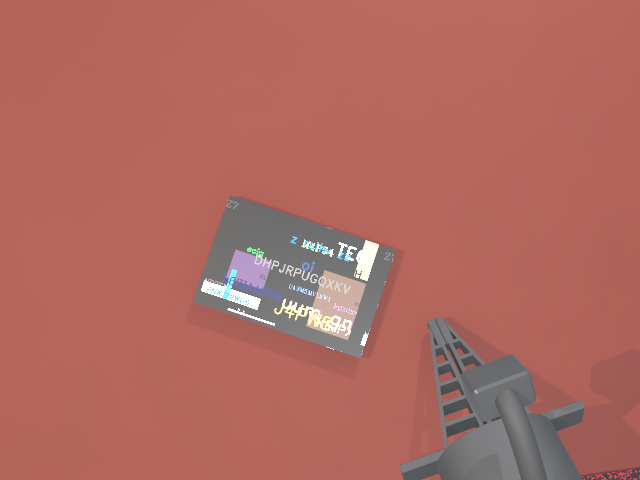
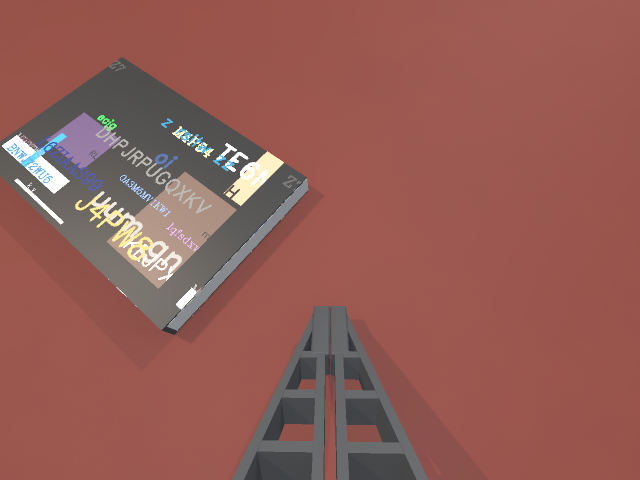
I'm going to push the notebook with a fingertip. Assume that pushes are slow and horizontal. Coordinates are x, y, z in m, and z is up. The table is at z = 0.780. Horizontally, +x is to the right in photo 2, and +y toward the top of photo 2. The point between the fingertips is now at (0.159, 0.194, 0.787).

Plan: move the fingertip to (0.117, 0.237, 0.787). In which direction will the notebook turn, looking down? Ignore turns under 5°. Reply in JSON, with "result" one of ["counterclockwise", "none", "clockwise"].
{"result": "none"}

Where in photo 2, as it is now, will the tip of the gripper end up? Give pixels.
(236, 221)
